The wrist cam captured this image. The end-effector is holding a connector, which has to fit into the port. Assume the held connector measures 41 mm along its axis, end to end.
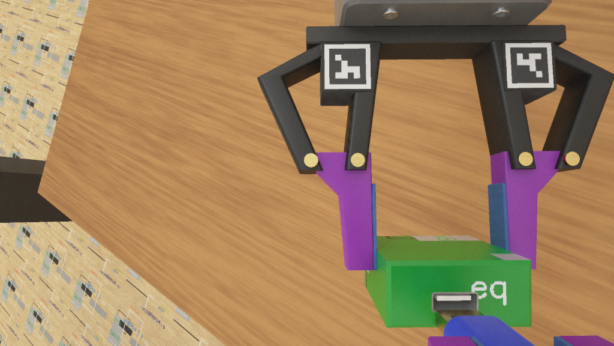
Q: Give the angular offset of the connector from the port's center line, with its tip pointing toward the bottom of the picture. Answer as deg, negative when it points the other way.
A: 0
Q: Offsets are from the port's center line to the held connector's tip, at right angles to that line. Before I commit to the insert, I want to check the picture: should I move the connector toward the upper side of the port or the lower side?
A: Move it toward the upper side in the picture.
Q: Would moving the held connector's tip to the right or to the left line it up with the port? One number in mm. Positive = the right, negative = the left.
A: -0.3
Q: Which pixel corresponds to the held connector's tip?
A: (456, 317)
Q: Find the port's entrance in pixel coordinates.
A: (455, 302)
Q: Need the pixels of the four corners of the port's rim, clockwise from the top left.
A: (433, 293), (476, 293), (476, 310), (433, 310)
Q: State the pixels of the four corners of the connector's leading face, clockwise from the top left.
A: (435, 309), (477, 309), (477, 325), (435, 325)
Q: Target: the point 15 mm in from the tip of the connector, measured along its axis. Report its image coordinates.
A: (479, 339)
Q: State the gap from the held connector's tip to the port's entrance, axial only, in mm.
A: 0.2 mm
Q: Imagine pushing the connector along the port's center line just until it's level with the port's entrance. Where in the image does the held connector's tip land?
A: (456, 317)
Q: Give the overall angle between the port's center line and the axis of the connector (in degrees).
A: 0 degrees
